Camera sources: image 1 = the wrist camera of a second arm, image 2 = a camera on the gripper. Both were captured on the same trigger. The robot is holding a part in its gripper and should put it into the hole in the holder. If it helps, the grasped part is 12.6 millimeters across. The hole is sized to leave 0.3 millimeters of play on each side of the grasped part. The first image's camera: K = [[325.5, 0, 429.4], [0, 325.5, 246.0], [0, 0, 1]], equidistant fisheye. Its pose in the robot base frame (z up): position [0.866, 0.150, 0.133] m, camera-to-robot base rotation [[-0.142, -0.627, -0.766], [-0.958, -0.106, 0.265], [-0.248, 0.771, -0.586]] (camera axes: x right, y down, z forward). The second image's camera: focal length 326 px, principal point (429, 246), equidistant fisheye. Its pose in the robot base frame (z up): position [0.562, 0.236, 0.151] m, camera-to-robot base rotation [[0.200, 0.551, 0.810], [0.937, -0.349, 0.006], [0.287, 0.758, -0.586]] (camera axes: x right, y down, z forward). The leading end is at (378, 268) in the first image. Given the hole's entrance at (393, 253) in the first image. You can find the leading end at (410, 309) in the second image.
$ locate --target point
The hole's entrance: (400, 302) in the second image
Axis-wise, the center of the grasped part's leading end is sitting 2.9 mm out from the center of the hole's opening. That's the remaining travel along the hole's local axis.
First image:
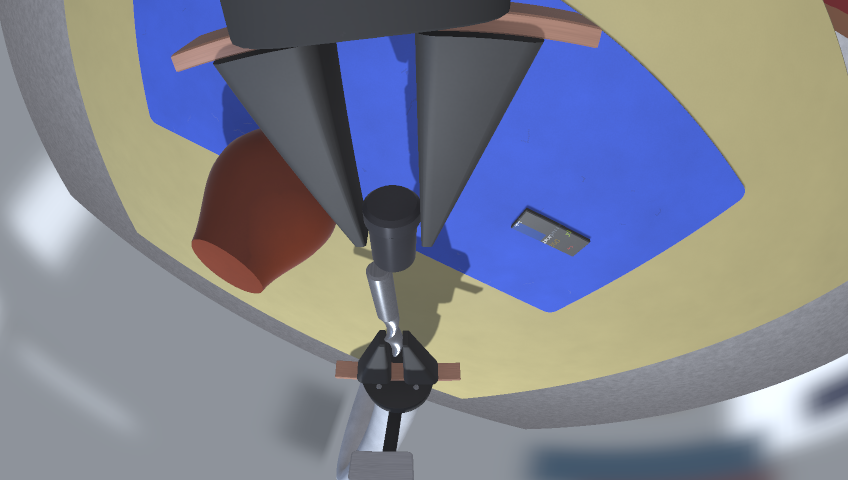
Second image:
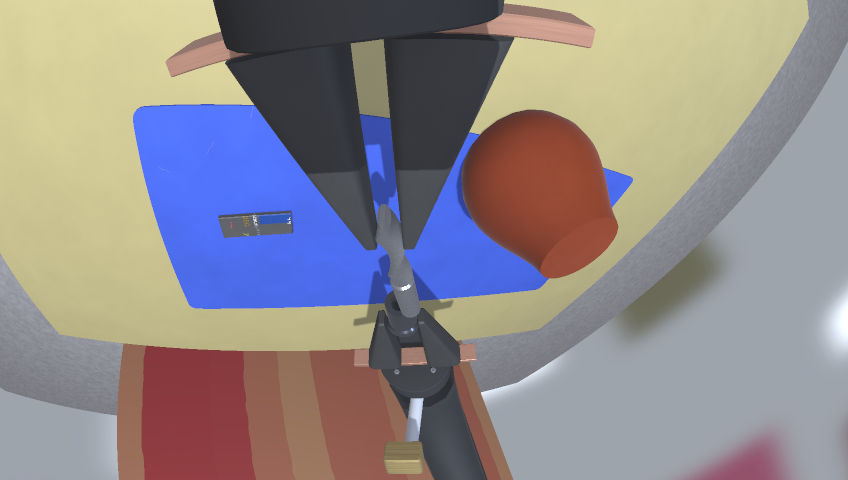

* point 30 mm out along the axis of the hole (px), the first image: (395, 285)
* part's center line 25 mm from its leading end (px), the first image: (384, 297)
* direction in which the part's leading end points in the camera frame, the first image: [0.00, -0.66, -0.75]
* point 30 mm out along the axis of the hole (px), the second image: (396, 278)
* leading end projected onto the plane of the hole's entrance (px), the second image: (410, 311)
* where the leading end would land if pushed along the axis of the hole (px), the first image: (378, 265)
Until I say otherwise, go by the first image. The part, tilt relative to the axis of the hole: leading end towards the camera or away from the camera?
away
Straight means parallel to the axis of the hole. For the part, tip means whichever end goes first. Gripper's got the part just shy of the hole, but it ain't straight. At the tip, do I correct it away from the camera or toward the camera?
Toward
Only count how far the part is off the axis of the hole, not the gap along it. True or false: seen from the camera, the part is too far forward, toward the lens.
True
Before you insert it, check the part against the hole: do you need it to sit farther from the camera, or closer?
Farther
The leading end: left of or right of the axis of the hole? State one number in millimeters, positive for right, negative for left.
-7.9
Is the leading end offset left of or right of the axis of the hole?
left
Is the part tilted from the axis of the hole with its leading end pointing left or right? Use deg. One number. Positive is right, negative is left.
-3
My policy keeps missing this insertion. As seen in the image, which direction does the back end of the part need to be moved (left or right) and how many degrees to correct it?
Left, 3 degrees
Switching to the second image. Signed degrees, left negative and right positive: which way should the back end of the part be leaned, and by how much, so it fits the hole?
+4°
